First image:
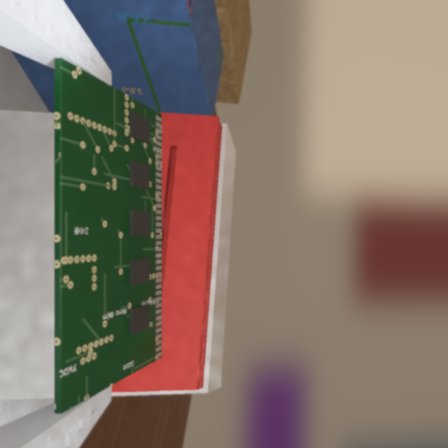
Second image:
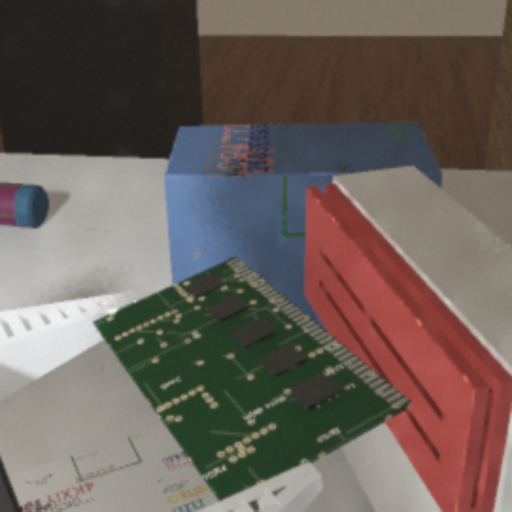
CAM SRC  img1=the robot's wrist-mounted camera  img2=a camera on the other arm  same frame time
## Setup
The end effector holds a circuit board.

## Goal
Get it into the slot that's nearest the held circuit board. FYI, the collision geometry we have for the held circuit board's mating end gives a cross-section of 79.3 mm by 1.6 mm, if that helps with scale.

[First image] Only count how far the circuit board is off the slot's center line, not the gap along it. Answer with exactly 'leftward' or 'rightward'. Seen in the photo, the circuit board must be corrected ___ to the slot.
leftward
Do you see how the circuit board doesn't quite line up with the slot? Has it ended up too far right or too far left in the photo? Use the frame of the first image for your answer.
It's ended up too far right.
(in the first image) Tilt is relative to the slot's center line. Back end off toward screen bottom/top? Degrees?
Toward screen bottom, 14.6°
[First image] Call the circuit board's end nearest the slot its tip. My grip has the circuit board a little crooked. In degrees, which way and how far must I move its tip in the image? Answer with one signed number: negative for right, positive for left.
9.1°
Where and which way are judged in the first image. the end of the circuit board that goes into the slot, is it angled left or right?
right
